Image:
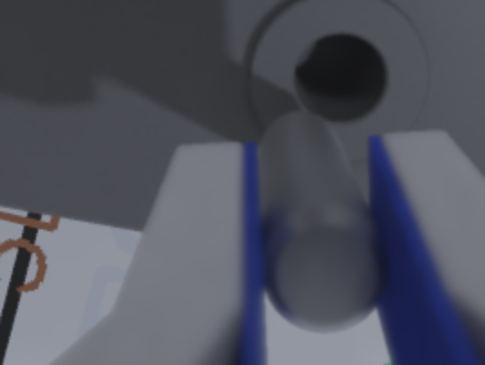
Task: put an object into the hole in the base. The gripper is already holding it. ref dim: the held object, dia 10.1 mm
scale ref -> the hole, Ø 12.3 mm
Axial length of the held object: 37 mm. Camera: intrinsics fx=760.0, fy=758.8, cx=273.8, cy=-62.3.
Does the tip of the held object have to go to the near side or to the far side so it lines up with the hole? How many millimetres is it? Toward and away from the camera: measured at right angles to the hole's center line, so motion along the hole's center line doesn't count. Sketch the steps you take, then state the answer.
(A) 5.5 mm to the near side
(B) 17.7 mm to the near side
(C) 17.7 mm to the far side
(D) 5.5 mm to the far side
Tip at (299, 149), hole at (340, 79)
Gap along the axis ≈ 5.6 mm
Pushed straight in, it lands at (296, 131)
Its miss has a component of 39.1 px to the far side
Scale that way ≈ 7.14 px/mm
Offset = 39.1 / 7.14 = 5.5 mm
Answer: A
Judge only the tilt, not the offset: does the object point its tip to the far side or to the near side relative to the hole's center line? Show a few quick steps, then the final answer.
If it were straight, the object would be seen about 25° from end-on
It's seen about 15° from end-on
Its rear end leans 25 - 15 = 10° to the near side, so its tip points to the far side
Answer: Far side
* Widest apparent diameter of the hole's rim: 93 px
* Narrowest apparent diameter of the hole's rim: 88 px
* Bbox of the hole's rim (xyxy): [294, 34, 386, 123]
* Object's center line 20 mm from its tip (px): (310, 201)
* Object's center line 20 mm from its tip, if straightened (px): (313, 235)
